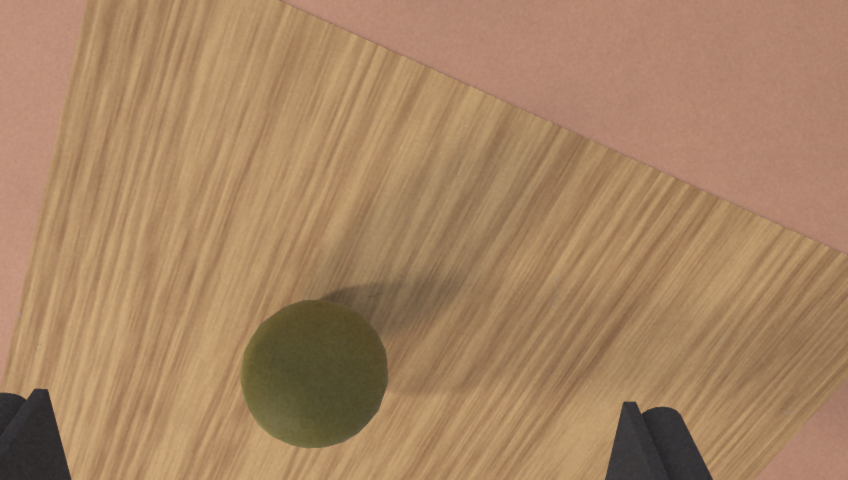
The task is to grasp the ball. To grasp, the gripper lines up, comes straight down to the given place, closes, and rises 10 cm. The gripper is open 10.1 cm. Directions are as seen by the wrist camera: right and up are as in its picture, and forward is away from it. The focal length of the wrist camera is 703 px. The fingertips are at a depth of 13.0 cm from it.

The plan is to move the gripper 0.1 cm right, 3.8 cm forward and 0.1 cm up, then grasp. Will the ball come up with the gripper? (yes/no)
yes

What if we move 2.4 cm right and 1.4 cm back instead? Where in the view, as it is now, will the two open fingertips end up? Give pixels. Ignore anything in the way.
(164, 463) and (775, 474)
